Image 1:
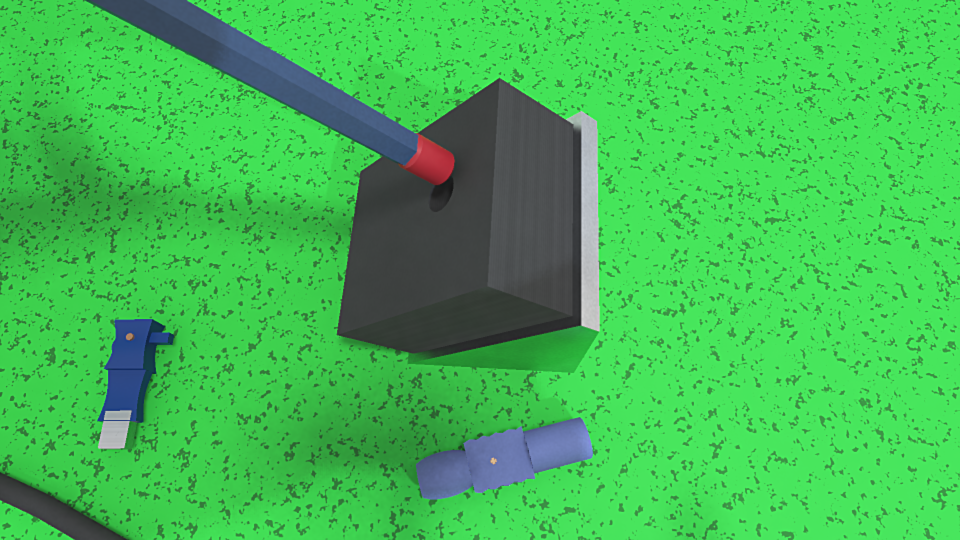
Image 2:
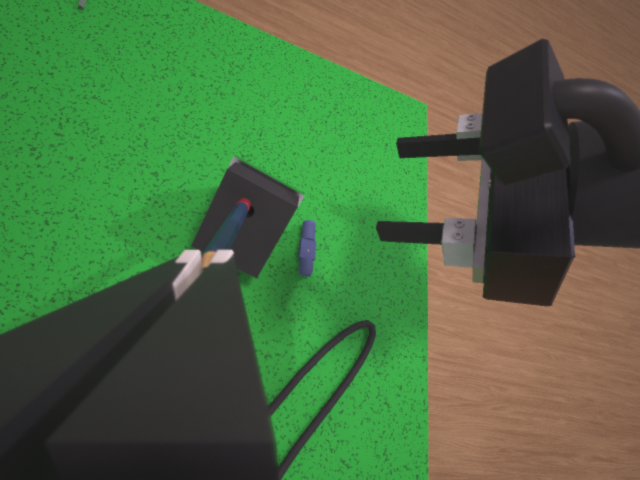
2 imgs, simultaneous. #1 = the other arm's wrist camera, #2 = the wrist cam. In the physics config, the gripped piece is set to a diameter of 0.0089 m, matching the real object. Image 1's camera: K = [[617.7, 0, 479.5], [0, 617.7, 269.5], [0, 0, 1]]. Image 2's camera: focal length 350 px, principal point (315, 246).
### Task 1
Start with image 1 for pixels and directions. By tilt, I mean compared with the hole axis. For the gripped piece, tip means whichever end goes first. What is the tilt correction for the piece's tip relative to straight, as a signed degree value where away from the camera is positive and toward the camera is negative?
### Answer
-6°

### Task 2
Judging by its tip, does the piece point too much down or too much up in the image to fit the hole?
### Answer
down

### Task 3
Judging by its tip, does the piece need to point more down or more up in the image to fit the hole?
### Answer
up

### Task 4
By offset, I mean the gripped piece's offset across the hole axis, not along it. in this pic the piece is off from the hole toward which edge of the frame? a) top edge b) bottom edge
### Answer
a

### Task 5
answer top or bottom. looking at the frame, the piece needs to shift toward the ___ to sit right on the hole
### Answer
bottom

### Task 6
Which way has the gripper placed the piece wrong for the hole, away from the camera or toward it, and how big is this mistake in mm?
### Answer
Toward the camera, 1.4 mm.

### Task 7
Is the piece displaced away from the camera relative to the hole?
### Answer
No
